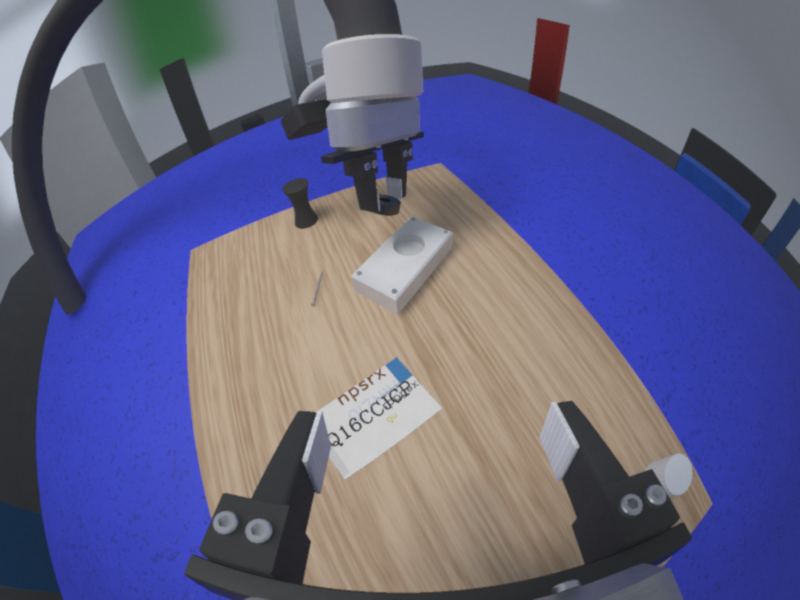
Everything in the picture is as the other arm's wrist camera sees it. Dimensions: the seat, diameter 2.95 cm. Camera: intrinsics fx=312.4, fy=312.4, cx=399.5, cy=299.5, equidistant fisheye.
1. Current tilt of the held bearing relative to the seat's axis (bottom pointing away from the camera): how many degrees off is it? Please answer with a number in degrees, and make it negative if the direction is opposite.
-16
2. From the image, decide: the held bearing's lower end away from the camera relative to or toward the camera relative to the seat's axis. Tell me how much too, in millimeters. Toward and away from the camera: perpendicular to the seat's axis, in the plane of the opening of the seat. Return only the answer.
Away, 15 mm
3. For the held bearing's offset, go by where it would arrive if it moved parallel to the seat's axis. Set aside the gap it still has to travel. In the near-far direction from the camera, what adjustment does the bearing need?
Move it nearer the camera.
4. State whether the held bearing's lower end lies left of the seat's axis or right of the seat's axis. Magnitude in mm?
Left, 21 mm
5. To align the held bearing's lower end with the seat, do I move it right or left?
Right
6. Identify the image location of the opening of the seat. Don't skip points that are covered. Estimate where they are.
(408, 244)
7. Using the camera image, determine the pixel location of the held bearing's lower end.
(383, 209)
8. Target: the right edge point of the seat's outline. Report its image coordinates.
(424, 243)
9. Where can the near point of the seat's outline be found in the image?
(410, 256)
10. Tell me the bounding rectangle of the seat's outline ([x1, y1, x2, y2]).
[392, 234, 424, 256]
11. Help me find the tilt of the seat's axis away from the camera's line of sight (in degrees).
46°
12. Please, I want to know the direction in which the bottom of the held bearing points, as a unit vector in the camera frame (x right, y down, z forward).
[-0.19, 0.78, 0.60]
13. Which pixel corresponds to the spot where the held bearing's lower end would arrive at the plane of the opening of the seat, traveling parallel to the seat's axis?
(385, 235)
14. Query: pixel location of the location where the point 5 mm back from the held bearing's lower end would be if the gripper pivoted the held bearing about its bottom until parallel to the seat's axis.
(382, 204)
